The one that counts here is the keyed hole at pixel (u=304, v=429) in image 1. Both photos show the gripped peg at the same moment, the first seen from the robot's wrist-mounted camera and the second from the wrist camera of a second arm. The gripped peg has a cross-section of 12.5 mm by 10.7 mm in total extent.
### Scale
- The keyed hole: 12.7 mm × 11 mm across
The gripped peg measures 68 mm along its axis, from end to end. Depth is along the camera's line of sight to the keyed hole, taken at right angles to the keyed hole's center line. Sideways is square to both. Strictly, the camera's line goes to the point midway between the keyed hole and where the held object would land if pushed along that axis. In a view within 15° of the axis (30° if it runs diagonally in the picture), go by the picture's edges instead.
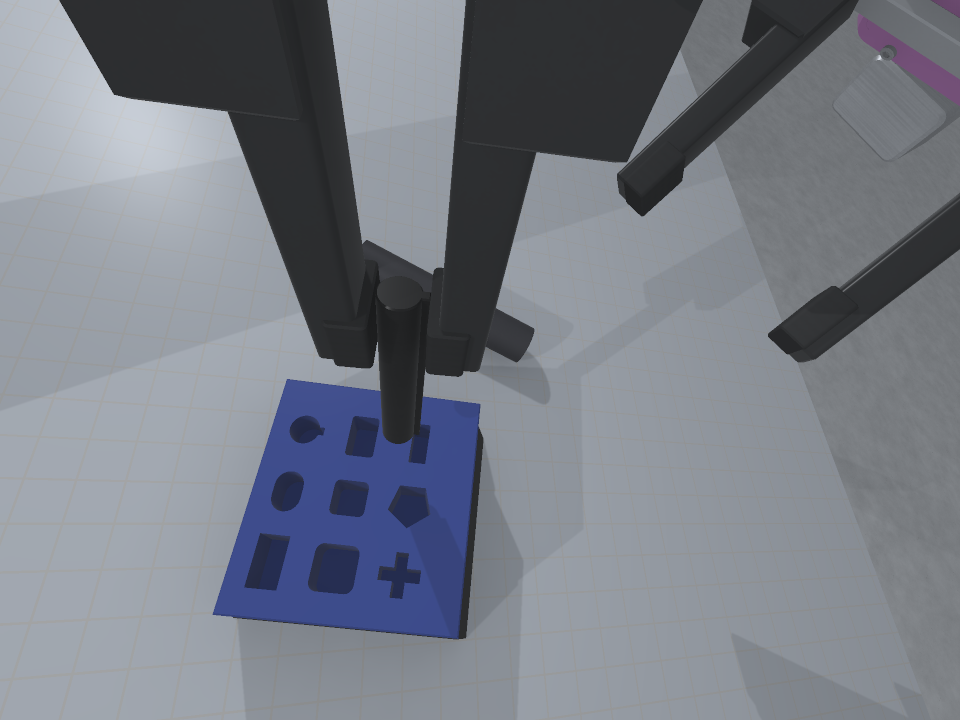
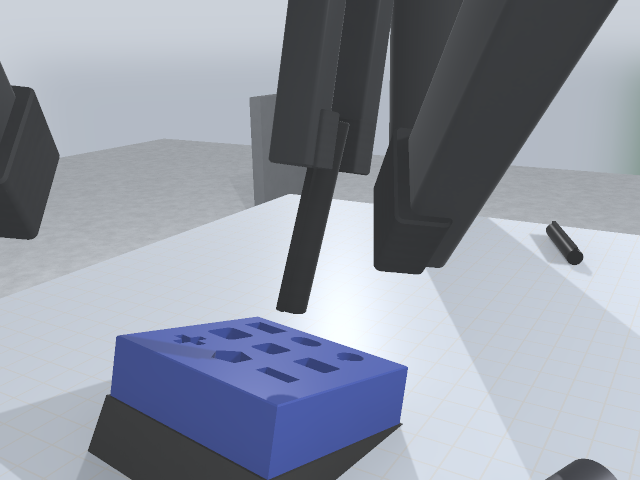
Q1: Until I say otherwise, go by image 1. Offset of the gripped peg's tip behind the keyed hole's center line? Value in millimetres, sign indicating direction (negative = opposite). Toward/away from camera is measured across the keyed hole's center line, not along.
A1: -21.3
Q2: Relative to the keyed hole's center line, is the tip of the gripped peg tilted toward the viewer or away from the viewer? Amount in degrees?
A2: 5.9° toward
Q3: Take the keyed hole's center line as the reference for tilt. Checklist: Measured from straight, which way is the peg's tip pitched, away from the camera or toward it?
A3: The tip is pitched 5.9° toward the camera.
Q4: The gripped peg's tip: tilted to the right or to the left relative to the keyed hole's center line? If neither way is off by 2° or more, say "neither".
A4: left
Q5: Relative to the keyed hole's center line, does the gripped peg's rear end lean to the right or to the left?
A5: right
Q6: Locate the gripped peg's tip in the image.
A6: (398, 429)
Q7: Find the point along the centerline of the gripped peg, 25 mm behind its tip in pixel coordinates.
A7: (398, 391)
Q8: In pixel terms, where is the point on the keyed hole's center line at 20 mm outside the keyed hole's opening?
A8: (292, 409)
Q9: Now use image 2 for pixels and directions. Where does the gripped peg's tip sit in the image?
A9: (291, 308)
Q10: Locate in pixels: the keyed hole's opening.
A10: (350, 356)
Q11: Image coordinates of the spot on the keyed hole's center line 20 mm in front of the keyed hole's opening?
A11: (357, 308)
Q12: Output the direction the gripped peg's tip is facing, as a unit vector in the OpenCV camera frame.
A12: [-0.22, 0.96, 0.19]
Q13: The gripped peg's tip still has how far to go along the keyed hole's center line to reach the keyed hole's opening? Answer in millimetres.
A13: 22.0 mm
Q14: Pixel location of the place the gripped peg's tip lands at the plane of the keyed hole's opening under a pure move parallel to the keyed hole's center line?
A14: (283, 368)
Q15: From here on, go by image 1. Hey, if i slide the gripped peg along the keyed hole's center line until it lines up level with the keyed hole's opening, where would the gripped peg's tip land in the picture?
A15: (400, 449)
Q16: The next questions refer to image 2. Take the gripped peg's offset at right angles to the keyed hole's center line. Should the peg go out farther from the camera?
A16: Yes
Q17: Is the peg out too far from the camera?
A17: No
